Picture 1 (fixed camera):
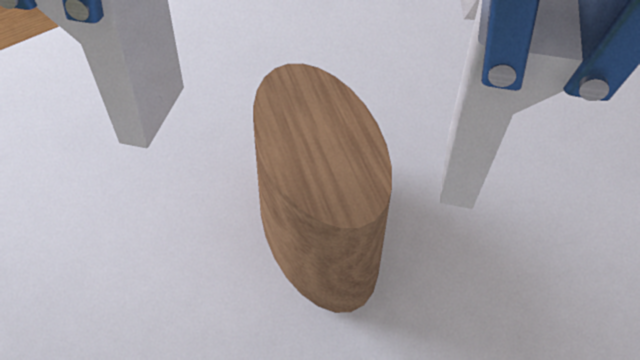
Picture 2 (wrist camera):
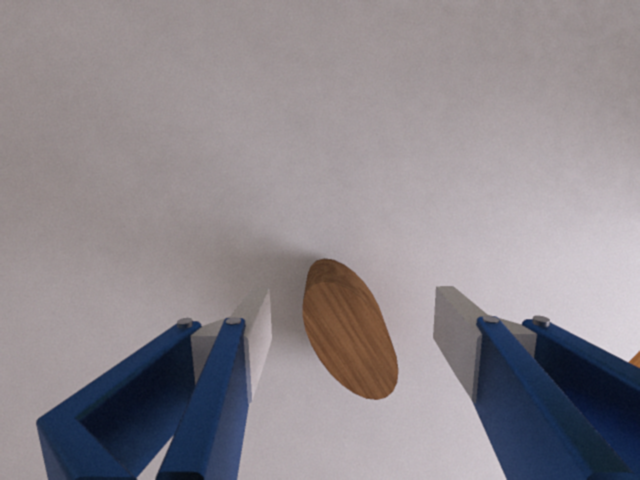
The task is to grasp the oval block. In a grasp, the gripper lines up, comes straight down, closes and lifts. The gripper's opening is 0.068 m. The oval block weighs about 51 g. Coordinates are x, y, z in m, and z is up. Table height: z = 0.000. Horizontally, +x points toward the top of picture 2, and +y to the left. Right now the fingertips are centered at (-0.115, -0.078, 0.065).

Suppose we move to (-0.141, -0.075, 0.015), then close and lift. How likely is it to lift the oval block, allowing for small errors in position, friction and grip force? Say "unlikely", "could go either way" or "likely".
likely

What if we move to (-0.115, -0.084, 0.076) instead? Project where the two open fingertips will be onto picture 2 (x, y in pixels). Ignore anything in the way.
(281, 326) and (457, 325)

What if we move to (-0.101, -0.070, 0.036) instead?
(262, 263) and (402, 261)

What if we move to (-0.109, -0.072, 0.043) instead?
(265, 284) and (409, 283)

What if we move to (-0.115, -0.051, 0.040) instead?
(223, 292) and (363, 290)
